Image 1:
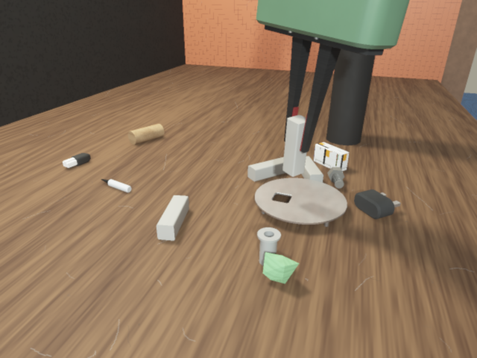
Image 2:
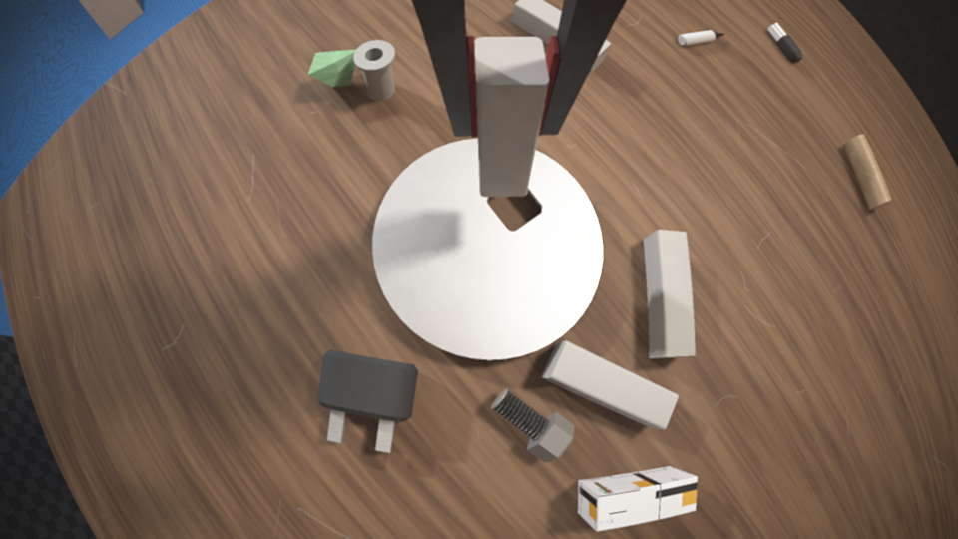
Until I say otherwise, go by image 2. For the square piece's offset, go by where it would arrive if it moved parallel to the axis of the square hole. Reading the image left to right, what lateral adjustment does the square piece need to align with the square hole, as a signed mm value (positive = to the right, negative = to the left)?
+9.3 mm
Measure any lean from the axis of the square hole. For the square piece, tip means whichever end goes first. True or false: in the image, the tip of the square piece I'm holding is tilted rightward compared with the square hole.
True
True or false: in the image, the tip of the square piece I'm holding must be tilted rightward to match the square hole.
False
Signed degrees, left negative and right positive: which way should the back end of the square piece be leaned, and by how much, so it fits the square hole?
+6°
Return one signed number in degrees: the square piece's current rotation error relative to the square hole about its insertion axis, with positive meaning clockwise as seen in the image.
35
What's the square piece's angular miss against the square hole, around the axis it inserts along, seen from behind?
35 degrees clockwise
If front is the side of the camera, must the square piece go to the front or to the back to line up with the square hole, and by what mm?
To the back, 7.6 mm.
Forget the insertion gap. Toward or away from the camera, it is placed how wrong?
Too much toward the camera
